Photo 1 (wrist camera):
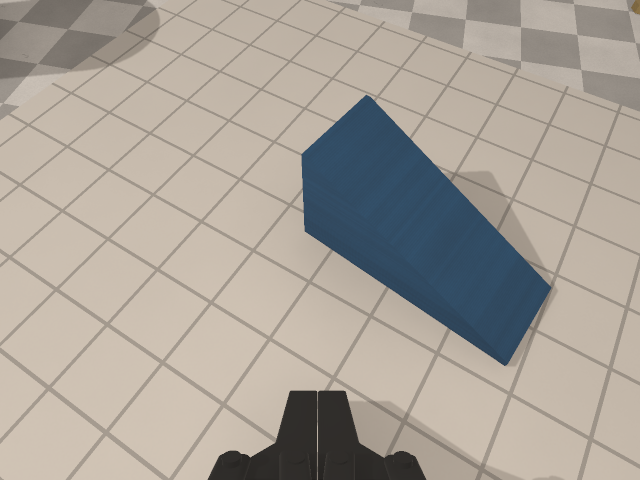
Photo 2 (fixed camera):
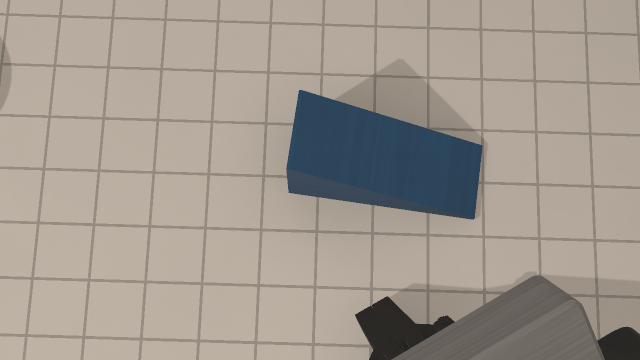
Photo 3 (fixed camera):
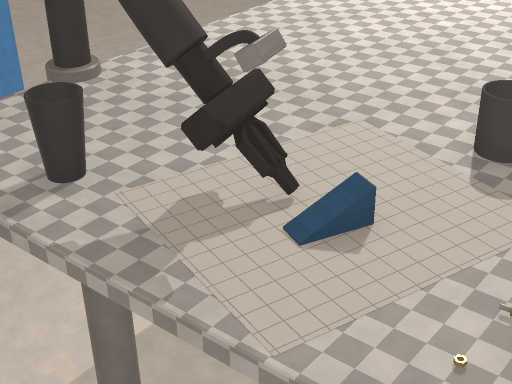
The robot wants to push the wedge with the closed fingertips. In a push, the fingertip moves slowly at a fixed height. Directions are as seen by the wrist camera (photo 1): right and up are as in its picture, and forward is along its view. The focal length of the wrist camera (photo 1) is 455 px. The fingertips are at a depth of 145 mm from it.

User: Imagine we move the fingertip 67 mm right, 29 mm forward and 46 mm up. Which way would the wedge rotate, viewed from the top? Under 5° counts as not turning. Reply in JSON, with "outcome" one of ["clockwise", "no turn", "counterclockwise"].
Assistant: {"outcome": "counterclockwise"}

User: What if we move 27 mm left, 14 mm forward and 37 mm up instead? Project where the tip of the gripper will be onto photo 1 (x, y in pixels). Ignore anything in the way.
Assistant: (241, 285)

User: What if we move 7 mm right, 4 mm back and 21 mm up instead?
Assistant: (341, 340)
